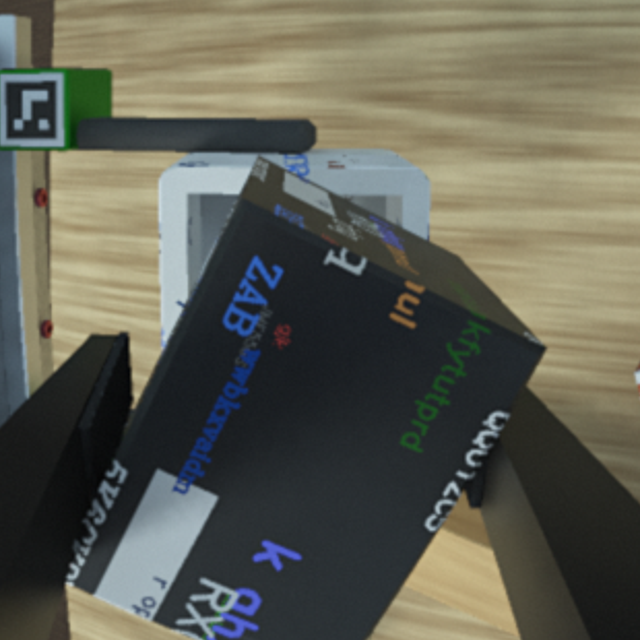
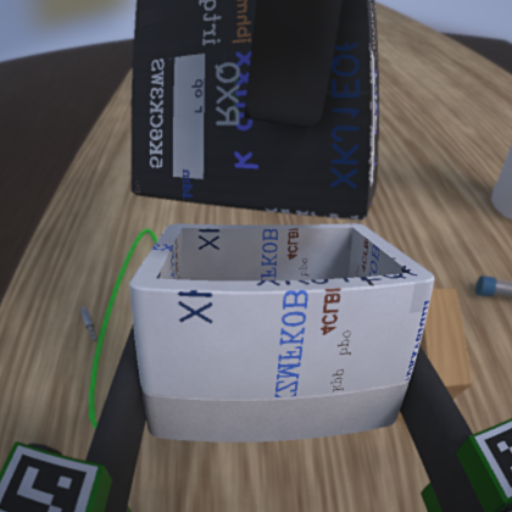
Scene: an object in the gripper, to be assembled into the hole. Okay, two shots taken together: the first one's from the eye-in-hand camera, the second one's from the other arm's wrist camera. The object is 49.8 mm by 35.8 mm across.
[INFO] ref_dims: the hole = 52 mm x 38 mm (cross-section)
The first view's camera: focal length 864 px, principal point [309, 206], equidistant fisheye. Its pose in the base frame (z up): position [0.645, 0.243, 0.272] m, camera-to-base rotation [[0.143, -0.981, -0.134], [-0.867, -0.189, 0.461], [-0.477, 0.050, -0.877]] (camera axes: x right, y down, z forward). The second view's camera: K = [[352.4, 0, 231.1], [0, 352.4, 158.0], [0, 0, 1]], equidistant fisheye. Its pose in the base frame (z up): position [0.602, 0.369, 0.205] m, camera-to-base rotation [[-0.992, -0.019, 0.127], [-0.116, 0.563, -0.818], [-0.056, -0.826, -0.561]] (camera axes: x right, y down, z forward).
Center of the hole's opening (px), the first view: [293, 337]
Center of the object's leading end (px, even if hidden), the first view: [289, 340]
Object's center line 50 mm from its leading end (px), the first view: [290, 473]
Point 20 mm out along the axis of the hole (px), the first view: [294, 374]
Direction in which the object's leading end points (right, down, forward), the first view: [-0.03, -0.14, 0.99]
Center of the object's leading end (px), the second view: [264, 194]
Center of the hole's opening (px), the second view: [278, 249]
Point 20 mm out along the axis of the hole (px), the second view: [281, 168]
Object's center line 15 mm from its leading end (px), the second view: [266, 129]
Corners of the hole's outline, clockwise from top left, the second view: [181, 227], [352, 227], [410, 272], [156, 278]
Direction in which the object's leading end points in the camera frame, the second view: [-0.01, 1.00, 0.07]
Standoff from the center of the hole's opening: 13.9 mm
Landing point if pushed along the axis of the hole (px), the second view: [263, 250]
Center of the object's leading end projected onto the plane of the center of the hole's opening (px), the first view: [288, 317]
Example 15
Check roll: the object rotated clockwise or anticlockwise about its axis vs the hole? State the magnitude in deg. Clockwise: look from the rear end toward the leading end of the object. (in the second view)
Clockwise, 26°
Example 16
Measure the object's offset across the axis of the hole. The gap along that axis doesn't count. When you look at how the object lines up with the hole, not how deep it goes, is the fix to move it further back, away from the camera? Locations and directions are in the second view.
Yes
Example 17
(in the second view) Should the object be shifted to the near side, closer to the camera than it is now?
No
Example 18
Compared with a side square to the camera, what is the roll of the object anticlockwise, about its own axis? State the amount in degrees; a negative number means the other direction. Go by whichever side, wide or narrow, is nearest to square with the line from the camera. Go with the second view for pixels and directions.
-20
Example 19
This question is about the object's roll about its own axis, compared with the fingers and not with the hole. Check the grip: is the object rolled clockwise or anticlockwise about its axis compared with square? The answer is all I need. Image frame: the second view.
Clockwise
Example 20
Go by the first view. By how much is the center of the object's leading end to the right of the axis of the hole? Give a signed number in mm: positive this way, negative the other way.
-0.8
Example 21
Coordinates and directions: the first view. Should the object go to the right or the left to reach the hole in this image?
The right
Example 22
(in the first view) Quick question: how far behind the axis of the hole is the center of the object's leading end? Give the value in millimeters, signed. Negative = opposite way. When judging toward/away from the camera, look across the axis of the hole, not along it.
-3.8
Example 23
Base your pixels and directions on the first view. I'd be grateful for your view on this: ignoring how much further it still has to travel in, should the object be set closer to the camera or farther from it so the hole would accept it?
farther
